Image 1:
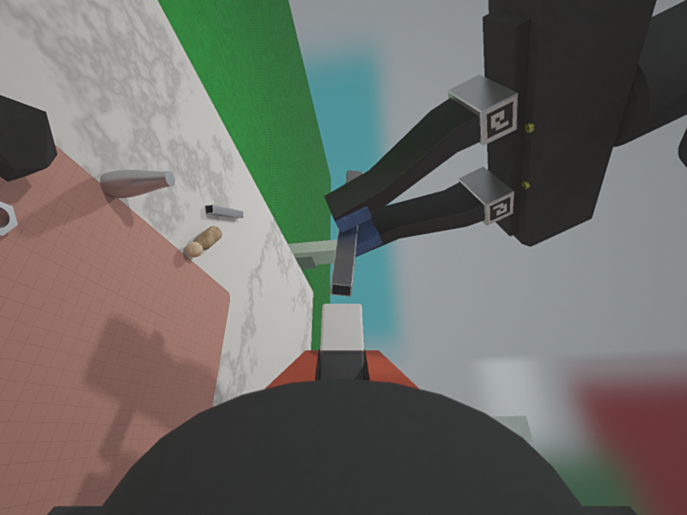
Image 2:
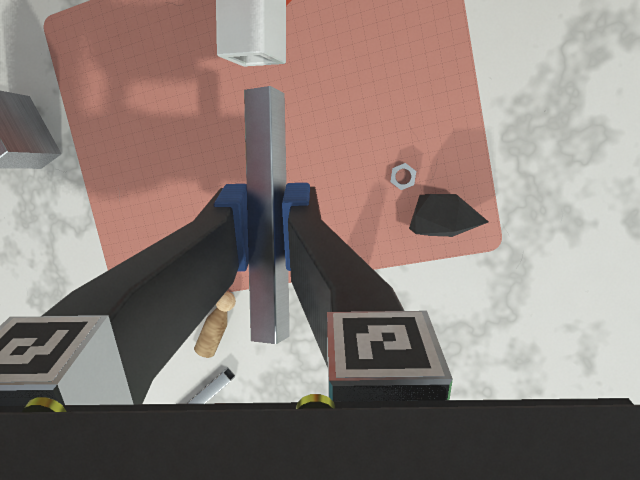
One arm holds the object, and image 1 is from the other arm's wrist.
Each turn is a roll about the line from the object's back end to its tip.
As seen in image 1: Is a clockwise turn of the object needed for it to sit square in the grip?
No
